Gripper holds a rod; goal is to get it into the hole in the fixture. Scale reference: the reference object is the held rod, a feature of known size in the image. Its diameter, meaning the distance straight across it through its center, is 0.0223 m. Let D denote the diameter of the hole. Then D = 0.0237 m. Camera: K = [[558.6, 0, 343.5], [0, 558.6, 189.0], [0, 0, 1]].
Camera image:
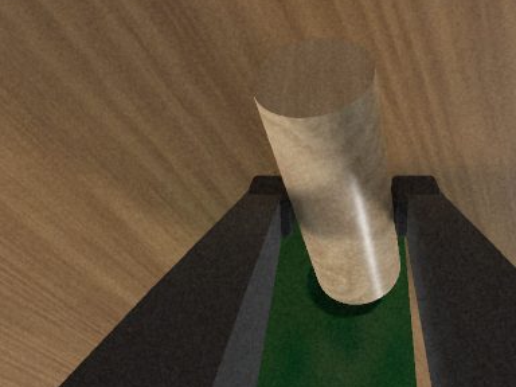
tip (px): (358, 266)
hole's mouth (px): (346, 279)
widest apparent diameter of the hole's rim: 80 px
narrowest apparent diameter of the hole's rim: 70 px
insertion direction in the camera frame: [0.00, 0.64, 0.77]
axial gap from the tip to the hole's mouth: 17.3 mm
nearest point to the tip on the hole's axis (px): (347, 246)
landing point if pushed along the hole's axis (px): (356, 298)
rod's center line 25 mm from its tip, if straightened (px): (360, 208)

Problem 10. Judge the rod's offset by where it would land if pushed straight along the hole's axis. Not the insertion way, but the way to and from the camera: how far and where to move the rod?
6.3 mm farther from the camera

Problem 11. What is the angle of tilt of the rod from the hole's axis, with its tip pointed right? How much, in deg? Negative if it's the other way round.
+8

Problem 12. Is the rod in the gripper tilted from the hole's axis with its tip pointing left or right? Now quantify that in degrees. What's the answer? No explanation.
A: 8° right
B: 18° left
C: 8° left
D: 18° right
A
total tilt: 8°
